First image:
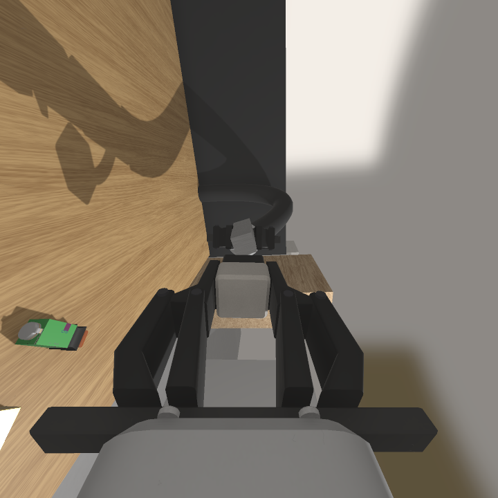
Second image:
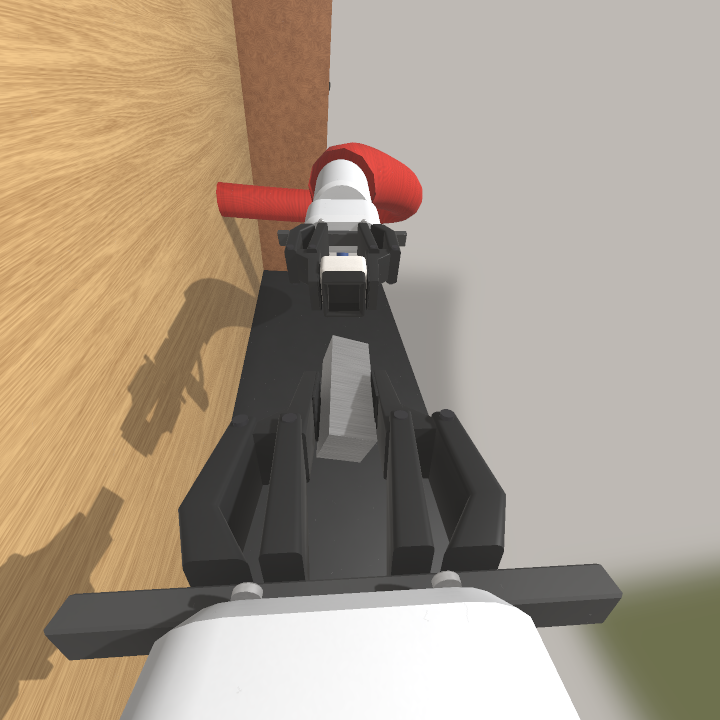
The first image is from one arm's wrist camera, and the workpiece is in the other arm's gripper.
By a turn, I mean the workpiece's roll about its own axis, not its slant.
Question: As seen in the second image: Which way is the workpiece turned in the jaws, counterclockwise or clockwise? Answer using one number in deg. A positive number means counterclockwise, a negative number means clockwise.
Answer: -19

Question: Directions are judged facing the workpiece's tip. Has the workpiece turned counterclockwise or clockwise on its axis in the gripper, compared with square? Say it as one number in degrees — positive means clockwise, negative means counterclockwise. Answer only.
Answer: -19

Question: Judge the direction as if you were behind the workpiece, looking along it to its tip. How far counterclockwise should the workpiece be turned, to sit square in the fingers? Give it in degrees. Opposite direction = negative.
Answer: 19
